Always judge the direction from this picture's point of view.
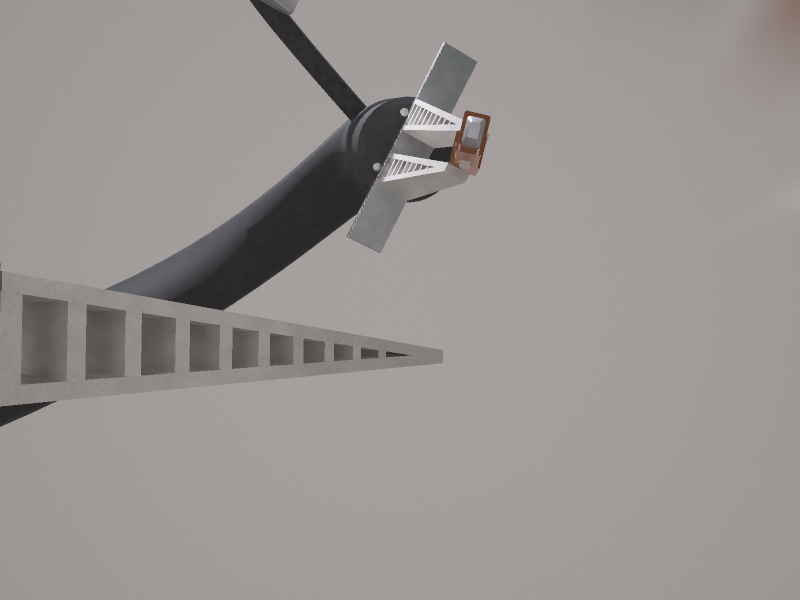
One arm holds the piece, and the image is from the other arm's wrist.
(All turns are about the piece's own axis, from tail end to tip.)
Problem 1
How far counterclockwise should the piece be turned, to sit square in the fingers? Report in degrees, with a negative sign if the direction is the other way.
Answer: -14
